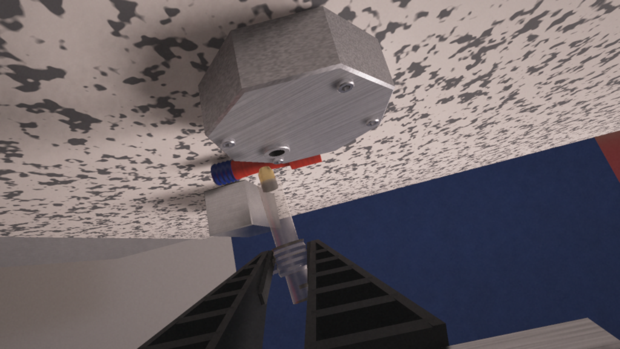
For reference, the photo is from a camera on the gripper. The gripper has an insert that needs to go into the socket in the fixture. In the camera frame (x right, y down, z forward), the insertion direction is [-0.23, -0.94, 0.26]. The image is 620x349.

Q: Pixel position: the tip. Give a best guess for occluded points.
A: (264, 168)

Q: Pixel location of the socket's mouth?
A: (276, 153)

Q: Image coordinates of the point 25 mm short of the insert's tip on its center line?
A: (280, 220)

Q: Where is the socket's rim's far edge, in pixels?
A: (277, 156)

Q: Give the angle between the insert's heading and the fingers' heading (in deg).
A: 61°

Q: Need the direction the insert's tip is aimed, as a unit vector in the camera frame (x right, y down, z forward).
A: [-0.32, -0.90, 0.29]

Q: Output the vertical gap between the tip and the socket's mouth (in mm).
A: 6 mm

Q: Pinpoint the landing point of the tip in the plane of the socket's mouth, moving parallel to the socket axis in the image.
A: (262, 157)

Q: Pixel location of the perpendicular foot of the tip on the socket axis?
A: (279, 164)

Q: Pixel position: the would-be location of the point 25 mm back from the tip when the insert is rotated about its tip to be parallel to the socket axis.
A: (275, 222)

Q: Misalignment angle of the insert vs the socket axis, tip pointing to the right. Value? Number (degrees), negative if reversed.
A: -6

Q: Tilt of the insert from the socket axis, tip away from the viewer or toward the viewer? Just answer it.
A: Away
